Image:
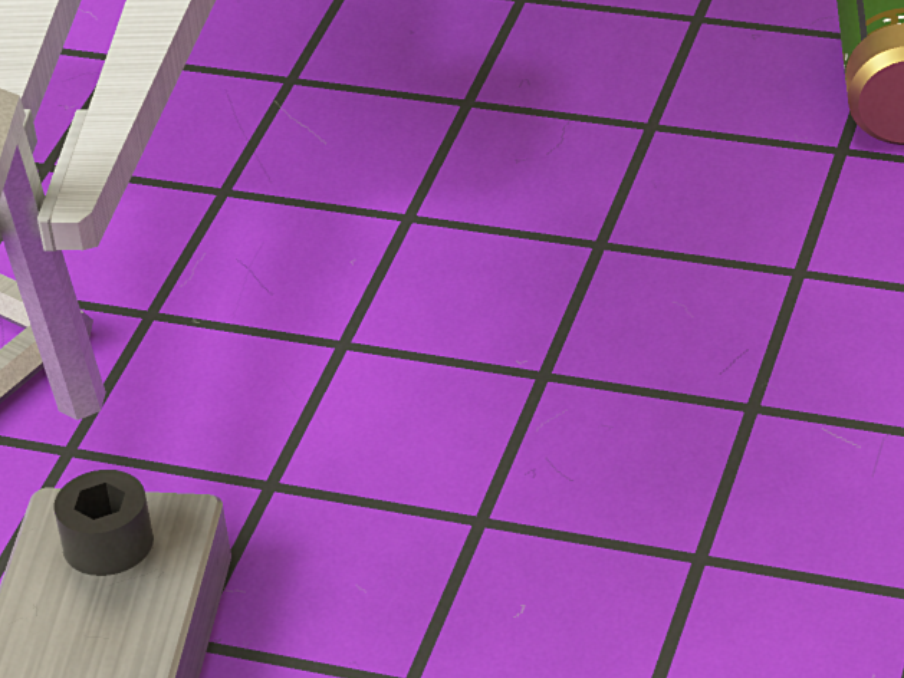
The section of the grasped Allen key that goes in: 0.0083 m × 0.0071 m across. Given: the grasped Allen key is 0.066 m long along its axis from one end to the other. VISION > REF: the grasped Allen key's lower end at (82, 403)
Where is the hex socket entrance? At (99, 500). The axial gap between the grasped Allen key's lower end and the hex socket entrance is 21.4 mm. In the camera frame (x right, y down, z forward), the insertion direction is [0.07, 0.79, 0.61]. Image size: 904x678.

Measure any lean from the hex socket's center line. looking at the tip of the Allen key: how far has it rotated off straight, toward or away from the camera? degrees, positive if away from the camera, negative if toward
+5°

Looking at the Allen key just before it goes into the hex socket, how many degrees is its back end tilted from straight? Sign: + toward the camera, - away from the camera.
+5°

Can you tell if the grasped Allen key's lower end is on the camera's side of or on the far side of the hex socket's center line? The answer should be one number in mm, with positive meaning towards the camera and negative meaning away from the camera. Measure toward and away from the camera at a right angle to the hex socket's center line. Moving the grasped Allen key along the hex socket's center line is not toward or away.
-0.5

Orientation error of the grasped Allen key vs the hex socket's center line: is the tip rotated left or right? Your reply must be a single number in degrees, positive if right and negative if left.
4

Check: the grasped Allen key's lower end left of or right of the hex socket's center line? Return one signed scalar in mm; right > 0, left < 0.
0.4

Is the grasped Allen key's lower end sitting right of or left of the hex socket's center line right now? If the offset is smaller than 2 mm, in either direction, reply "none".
none
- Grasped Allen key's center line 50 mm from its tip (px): (12, 183)
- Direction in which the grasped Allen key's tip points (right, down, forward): [0.13, 0.72, 0.68]
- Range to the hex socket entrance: 50.5 cm
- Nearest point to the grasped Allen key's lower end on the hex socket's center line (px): (80, 406)
